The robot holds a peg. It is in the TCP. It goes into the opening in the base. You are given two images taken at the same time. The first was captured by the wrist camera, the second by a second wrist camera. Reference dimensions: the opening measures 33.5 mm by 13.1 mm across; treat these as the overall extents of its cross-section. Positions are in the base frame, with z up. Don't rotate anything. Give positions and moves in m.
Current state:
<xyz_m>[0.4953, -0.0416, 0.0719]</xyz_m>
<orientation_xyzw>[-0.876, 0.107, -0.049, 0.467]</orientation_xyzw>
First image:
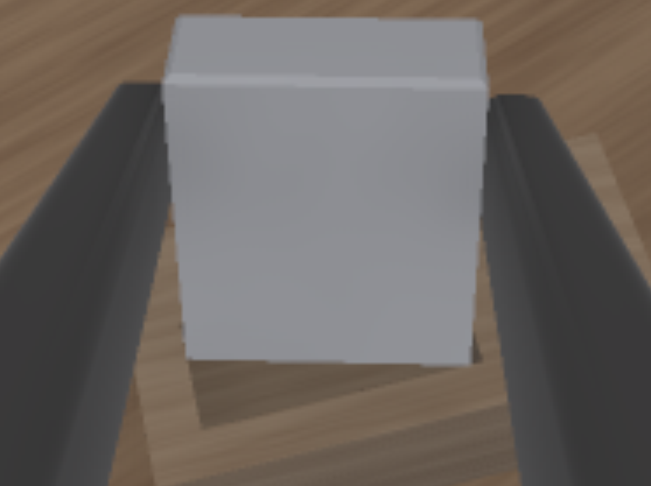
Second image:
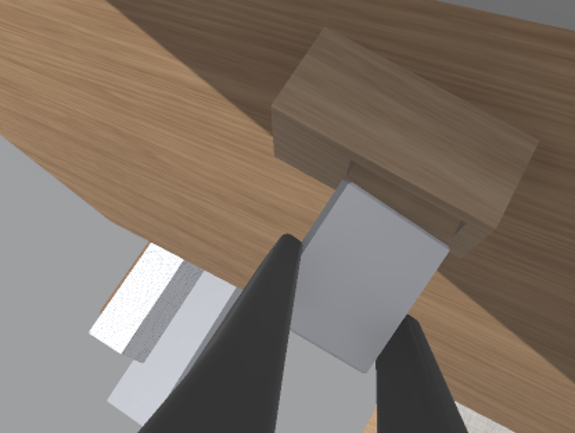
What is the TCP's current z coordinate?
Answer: 0.0719
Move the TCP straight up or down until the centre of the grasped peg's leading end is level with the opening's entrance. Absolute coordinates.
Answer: [0.4953, -0.0416, 0.0680]
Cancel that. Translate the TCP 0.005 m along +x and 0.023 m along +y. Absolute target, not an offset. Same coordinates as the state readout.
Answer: [0.5003, -0.0186, 0.0719]
